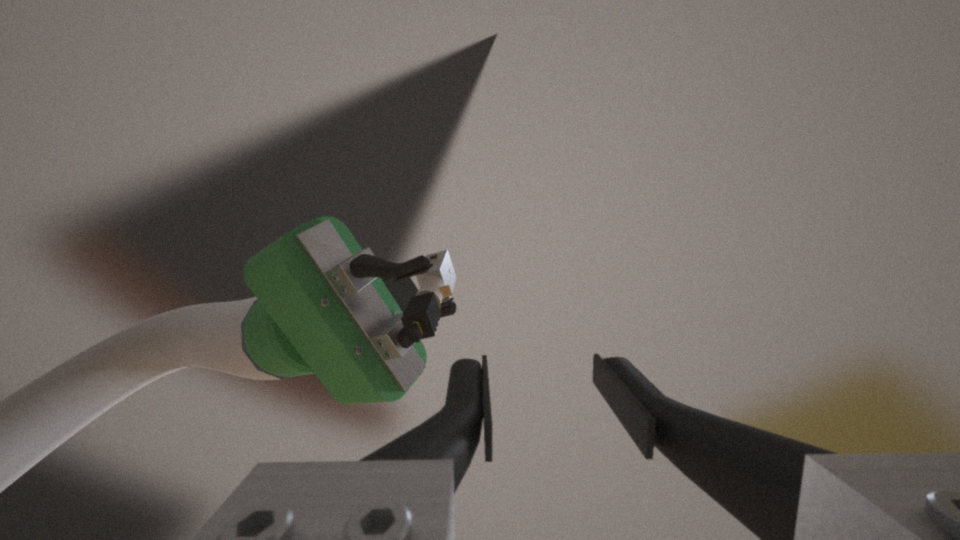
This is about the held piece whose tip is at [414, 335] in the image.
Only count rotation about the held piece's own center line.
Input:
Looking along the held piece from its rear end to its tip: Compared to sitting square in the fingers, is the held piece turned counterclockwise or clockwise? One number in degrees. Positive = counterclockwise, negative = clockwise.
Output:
13

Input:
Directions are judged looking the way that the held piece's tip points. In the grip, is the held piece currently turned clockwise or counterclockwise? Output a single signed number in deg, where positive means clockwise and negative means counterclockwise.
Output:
-13
